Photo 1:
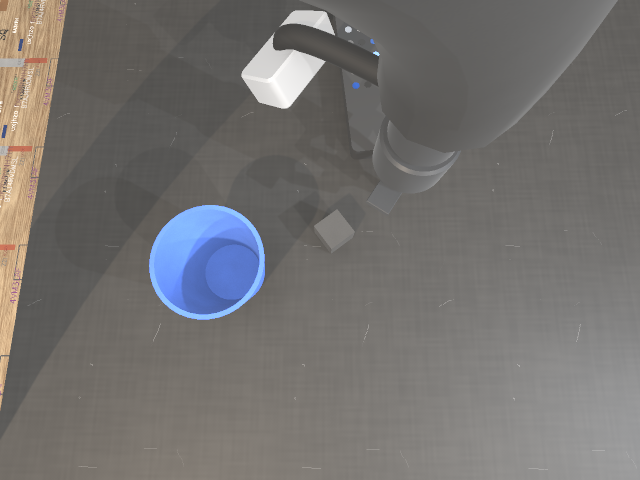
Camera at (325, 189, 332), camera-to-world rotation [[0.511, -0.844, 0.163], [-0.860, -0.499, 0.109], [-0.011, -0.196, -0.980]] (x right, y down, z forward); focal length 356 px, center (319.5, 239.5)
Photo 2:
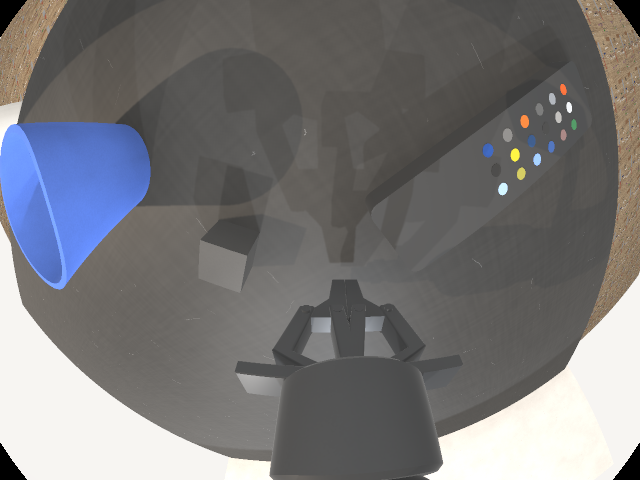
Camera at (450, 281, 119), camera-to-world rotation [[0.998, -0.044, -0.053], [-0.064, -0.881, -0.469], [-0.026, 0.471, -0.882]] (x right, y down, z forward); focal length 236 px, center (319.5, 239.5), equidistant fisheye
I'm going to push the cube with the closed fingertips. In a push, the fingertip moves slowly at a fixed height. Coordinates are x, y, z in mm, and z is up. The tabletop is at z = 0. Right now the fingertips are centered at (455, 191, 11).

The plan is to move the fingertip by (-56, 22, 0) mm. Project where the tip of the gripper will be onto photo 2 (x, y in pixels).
(245, 259)

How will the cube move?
It slides along with almost no turn.
